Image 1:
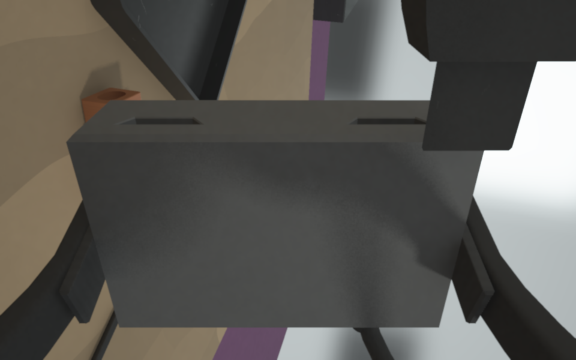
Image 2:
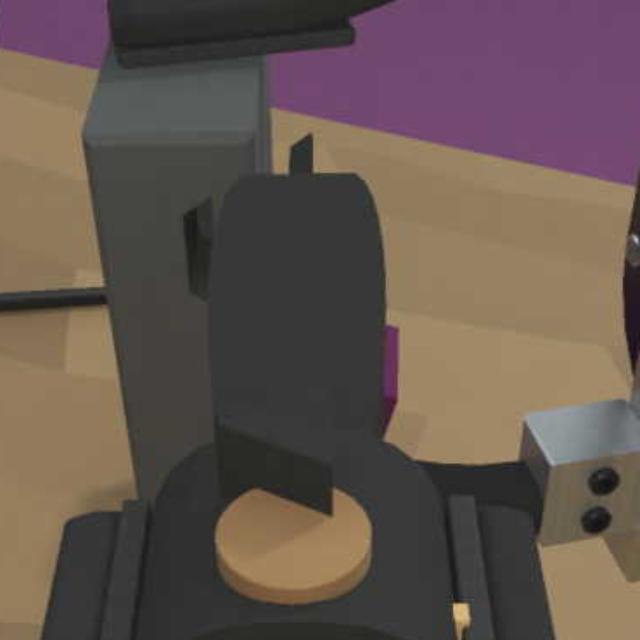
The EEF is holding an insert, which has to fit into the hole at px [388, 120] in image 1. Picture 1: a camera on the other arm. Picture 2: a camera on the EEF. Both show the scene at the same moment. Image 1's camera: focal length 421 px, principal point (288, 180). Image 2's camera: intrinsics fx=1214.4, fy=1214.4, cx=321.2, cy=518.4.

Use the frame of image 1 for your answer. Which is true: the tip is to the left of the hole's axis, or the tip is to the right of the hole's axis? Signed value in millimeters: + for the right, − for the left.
10.9
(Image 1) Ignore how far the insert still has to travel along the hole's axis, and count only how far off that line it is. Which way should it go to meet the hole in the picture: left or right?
Left
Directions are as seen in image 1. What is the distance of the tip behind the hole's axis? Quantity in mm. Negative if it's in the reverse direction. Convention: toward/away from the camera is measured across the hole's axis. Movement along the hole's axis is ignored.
-7.4
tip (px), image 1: (463, 147)
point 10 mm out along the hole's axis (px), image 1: (396, 56)
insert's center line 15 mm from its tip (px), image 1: (489, 31)
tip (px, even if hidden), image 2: (302, 186)
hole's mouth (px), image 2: (200, 257)
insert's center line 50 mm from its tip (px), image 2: (299, 547)
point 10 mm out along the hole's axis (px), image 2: (194, 312)
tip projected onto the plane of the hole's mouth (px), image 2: (302, 185)
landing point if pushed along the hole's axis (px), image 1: (462, 149)
